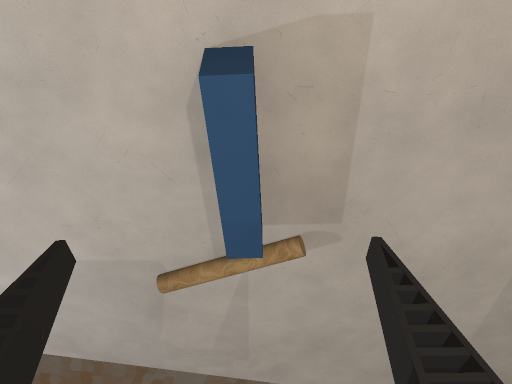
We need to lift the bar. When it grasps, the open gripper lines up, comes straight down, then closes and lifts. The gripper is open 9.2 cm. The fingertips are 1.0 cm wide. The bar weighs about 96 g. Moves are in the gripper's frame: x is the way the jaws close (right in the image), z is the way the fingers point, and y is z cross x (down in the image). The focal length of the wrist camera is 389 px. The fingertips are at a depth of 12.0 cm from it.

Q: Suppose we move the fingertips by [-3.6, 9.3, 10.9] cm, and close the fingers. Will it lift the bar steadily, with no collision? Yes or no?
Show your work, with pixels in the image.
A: Open fingertips: [119, 210] and [255, 209]
Their height above the table: 1.2 cm
Way in: a finger hits the bar at [255, 234].
Answer: No

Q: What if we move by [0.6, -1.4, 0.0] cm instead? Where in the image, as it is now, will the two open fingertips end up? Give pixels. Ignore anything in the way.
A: [75, 220] and [397, 217]

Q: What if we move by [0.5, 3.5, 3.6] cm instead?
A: [137, 236] and [347, 234]

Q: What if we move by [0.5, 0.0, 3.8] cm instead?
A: [117, 172] and [360, 169]
